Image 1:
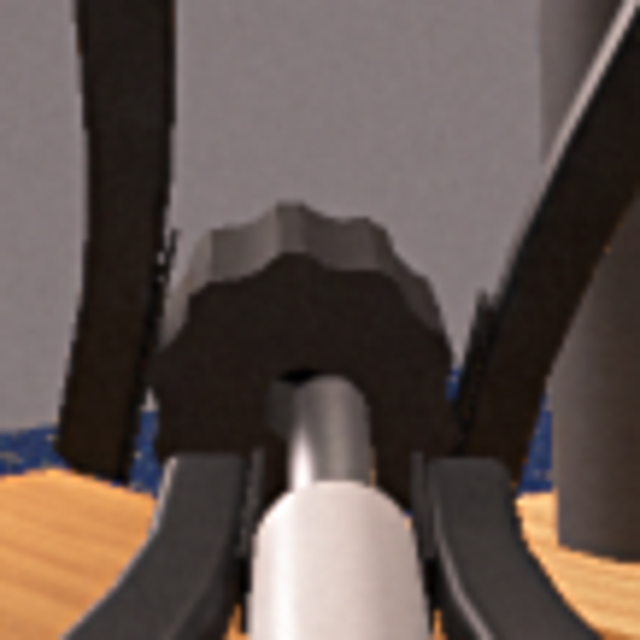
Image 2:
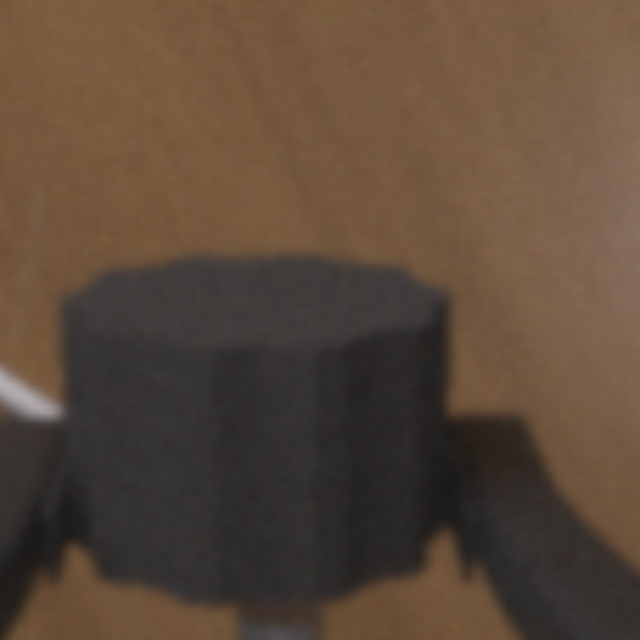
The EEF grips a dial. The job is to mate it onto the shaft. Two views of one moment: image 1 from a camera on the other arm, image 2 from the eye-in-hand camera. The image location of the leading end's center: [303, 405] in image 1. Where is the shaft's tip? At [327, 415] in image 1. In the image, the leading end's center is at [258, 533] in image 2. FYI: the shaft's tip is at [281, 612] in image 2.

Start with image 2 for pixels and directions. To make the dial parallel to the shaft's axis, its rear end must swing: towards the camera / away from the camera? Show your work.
Leading end at [258, 533]
10 mm back along its center line: [256, 405]
If it were straight, that would be at [261, 403]
The difference has a component of 1.8 px towards the camera
At about 3.44 px/mm, that's 1.8 / 3.44 = 0.5 mm
Its rear end leans asin(0.5 / 10) = 3° that way, so its leading end points away from the camera
So: away
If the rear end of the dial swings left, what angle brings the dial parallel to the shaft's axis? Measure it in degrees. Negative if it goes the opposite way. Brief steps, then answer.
Leading end at [258, 533]
10 mm back along its center line: [256, 405]
If it were straight, that would be at [261, 403]
The difference has a component of 4.2 px left
At about 13.64 px/mm, that's 4.2 / 13.64 = 0.3 mm
Its rear end leans asin(0.3 / 10) = 2° that way, so its leading end points right
So: -2
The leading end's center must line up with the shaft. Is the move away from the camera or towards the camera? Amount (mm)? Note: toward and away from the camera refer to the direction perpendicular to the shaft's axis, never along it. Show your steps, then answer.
Image 2: leading end at [258, 533], shaft at [281, 612]
Image 1: leading end at [303, 405], shaft at [327, 415]
Let g be the gap along the axis, d the offset away from image 2's camera, and s the offset to the right in image 2
s ≈ -1.9 mm
In image 2 it looks 5.8 mm out along the axis: 0.93 g + 0.36 d = 5.8
In image 1 it looks 1.0 mm out along the axis: 0.29 g - 0.93 d - 0.23 s = 1.0
Solving: g = 5.8 mm, d = 1.2 mm
So: towards, 1.2 mm
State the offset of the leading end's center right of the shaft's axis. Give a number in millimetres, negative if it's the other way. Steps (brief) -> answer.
Leading end at [258, 533], shaft at [281, 612]
Gap along the axis ≈ 5.8 mm
Pushed straight on, it lands at [256, 605]
Its miss has a component of 25.0 px left
Scale that way ≈ 13.27 px/mm
Offset = 25.0 / 13.27 = 1.9 mm
So: -1.9
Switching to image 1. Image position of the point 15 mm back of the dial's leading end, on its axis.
[299, 353]
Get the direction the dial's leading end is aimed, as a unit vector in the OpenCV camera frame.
[0.06, 0.36, -0.93]
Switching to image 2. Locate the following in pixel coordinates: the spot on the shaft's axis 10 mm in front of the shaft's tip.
[284, 484]
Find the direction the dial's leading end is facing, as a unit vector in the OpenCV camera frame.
[0.00, 0.95, 0.31]
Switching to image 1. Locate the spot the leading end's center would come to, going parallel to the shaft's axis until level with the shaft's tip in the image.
[303, 424]
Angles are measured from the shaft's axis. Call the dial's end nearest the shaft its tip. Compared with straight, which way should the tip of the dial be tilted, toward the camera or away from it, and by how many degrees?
Toward the camera, 3°
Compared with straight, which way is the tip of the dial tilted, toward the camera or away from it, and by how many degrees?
Away from the camera, 3°
